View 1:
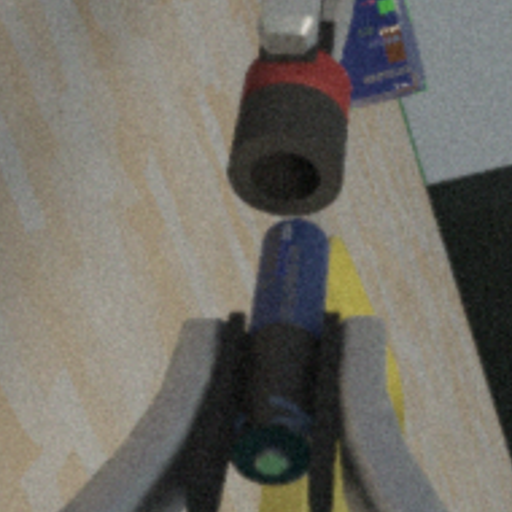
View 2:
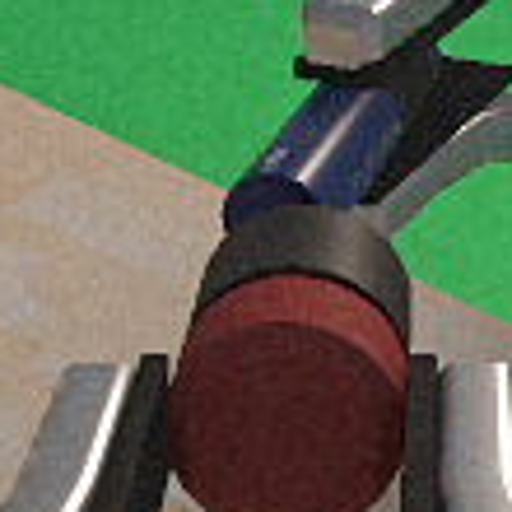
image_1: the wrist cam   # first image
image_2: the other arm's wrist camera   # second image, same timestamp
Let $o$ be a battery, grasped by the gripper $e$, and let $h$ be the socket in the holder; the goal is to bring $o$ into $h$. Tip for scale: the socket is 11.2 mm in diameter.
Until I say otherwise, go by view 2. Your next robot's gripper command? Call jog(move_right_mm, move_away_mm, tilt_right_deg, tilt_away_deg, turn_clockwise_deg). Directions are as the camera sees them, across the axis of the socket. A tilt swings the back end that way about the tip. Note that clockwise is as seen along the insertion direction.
jog(4.2, 1.6, -13, 5, 0)

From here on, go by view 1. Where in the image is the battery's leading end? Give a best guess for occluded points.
(295, 245)

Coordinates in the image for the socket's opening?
(285, 177)

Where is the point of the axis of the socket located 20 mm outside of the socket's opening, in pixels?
(271, 273)

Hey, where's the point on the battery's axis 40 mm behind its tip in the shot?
(275, 432)

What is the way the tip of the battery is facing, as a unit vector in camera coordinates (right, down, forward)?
[-0.02, -0.48, 0.88]

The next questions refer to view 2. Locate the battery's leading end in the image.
(273, 225)

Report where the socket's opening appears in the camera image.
(306, 302)

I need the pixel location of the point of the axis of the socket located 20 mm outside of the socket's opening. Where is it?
(321, 210)

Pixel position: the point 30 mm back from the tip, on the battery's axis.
(364, 104)

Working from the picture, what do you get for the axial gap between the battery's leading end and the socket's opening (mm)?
11 mm

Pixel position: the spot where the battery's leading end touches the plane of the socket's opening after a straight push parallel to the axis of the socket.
(262, 277)

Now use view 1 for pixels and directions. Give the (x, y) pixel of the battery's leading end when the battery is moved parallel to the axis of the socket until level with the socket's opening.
(301, 193)
